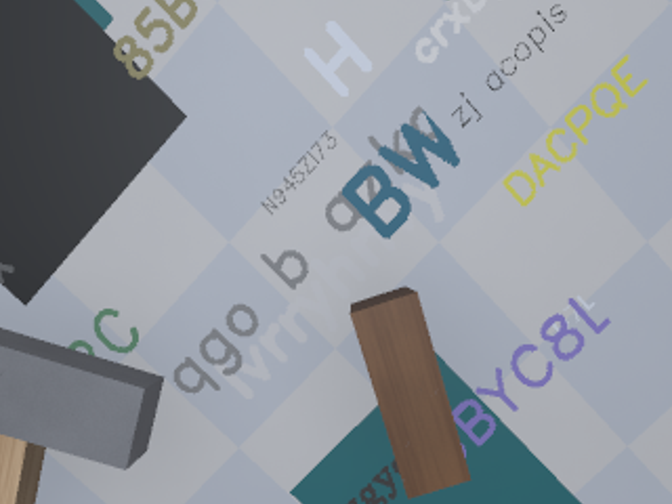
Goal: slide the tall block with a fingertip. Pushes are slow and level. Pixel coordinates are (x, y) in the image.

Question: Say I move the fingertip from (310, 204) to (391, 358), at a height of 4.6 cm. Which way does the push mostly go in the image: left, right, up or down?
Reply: down

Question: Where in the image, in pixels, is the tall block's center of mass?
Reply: (406, 384)

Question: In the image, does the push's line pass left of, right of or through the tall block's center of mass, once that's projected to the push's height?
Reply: Through it

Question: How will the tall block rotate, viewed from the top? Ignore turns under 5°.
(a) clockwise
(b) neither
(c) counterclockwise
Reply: b
